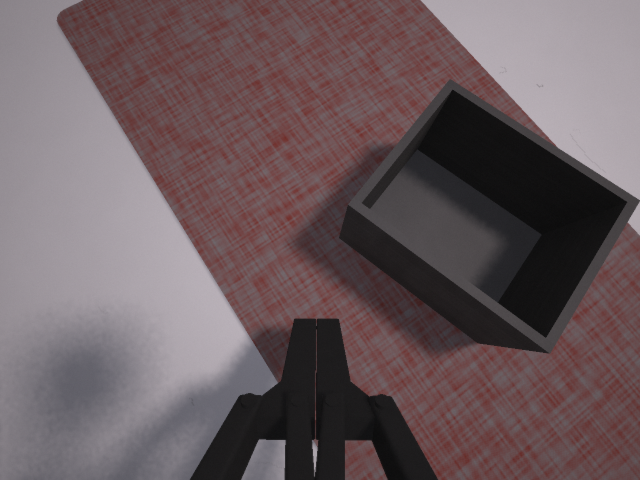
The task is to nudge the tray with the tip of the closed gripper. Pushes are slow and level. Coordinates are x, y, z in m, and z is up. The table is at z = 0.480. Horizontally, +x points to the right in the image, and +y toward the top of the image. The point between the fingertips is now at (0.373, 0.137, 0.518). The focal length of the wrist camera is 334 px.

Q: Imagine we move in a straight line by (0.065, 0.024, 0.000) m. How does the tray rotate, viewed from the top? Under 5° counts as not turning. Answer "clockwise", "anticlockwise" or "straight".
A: anticlockwise

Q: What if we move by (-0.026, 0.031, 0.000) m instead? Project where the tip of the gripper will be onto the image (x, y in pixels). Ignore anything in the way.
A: (259, 256)
